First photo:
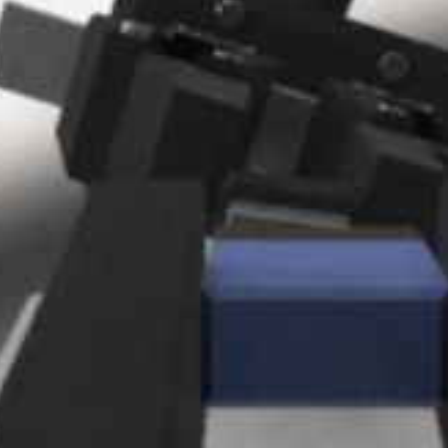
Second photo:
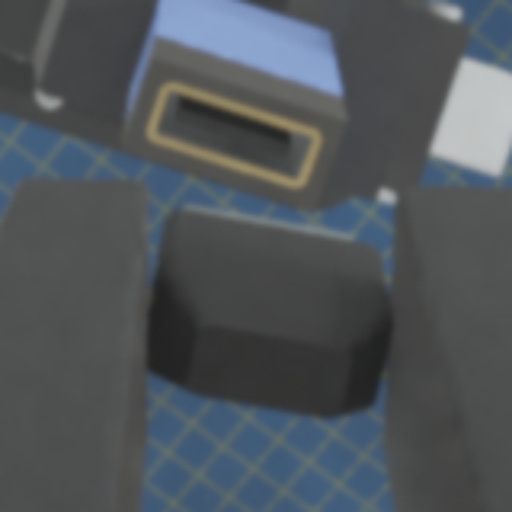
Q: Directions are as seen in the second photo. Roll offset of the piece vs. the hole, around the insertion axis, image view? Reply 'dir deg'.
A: ccw 7.9
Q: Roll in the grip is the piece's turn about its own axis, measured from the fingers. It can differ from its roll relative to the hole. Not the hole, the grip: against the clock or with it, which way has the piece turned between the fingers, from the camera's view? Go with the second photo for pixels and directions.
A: with
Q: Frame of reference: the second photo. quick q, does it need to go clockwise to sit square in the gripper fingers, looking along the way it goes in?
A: no
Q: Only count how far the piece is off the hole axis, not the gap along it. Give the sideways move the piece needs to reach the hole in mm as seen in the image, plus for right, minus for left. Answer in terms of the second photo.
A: -2.3 mm
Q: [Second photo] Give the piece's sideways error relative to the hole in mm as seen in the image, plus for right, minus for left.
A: +2.3 mm
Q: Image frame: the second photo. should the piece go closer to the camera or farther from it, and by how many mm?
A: closer to the camera, 0.9 mm
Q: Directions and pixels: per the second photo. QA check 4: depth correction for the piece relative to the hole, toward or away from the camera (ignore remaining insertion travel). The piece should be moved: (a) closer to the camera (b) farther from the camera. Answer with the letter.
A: a
